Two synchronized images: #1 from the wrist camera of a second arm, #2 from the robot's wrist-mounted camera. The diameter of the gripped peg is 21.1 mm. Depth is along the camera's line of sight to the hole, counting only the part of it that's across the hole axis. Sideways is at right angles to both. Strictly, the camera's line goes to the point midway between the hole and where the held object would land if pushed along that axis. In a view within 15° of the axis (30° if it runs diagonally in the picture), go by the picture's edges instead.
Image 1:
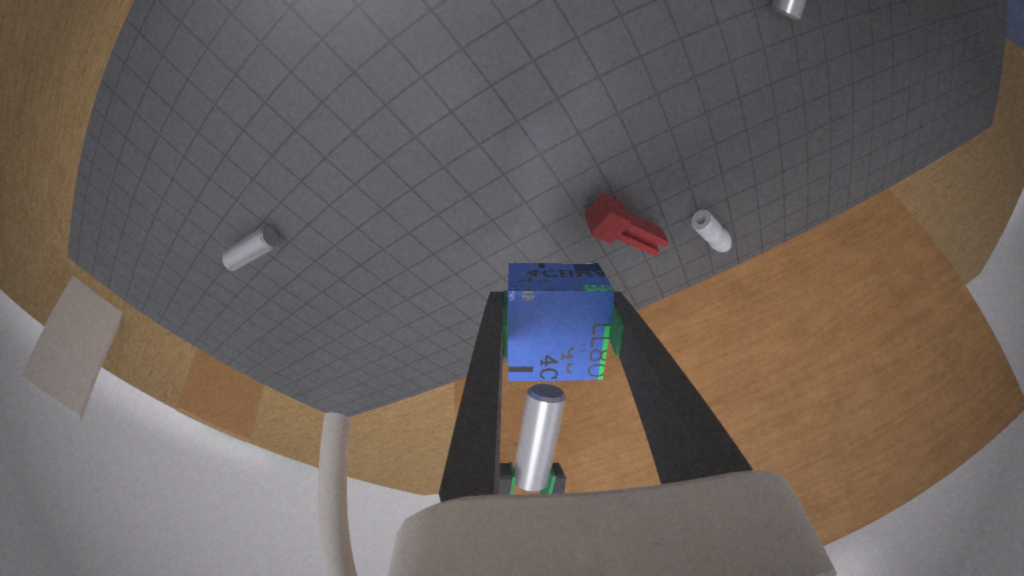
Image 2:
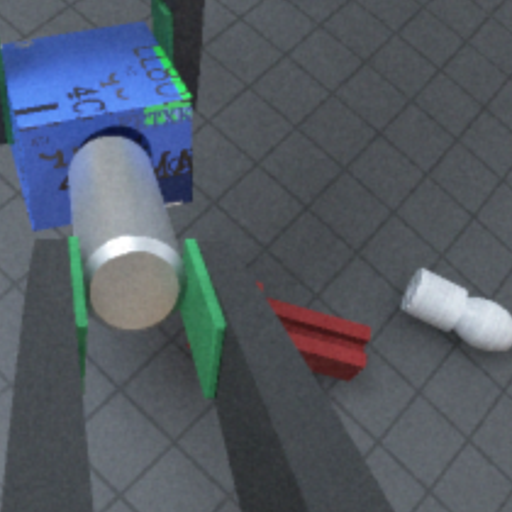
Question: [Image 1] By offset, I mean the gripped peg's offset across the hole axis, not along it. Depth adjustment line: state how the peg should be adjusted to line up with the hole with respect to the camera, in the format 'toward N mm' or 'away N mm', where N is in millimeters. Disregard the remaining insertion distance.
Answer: away 6.1 mm
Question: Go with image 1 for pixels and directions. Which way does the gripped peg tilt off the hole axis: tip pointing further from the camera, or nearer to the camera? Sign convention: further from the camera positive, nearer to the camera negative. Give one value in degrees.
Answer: +15
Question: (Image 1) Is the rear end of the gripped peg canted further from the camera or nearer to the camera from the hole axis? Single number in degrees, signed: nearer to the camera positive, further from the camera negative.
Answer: +15
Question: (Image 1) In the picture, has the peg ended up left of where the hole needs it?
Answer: Yes
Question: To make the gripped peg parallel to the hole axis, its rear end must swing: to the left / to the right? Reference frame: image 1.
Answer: Right
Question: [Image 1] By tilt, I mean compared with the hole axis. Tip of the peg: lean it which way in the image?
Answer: Left
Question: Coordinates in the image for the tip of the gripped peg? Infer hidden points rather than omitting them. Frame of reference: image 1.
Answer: (547, 390)
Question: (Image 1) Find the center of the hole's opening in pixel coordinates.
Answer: (554, 363)
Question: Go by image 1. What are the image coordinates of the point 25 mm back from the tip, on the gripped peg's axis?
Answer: (539, 431)
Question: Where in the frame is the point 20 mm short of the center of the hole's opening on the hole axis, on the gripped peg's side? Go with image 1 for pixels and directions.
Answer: (552, 393)
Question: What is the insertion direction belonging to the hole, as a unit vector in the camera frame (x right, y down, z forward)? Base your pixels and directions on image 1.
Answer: [0.00, -0.91, -0.40]
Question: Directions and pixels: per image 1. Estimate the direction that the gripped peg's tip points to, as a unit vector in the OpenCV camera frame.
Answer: [0.13, -0.98, -0.17]
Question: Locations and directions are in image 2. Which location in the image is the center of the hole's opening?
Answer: (113, 160)
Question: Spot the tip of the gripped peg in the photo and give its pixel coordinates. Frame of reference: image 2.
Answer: (110, 173)
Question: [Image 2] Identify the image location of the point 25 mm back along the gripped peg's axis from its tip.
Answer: (118, 213)
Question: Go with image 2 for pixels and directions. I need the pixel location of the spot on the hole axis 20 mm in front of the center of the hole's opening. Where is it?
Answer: (131, 203)
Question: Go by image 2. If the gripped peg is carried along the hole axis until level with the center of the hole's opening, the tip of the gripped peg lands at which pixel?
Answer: (98, 144)
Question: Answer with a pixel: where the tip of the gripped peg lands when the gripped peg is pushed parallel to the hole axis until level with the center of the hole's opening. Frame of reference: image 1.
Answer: (548, 369)
